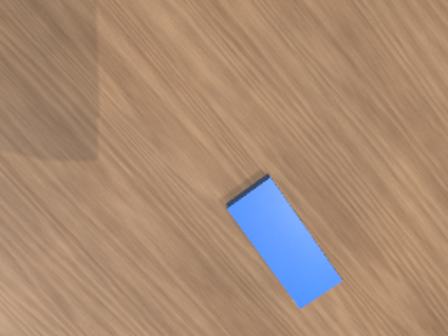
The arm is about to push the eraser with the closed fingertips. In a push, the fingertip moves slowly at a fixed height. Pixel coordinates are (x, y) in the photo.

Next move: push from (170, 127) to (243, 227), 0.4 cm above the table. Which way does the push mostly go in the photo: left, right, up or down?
down

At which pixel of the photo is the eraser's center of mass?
(284, 242)

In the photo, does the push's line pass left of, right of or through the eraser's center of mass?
Left of it

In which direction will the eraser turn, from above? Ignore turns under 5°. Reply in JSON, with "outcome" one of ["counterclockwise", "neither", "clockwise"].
{"outcome": "counterclockwise"}
